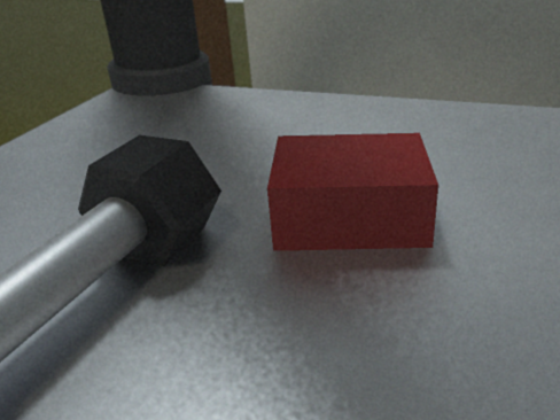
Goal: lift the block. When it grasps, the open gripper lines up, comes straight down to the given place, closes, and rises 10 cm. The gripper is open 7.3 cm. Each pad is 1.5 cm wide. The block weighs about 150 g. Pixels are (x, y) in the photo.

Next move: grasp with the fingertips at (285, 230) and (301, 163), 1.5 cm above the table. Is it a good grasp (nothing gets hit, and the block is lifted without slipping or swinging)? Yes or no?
Yes
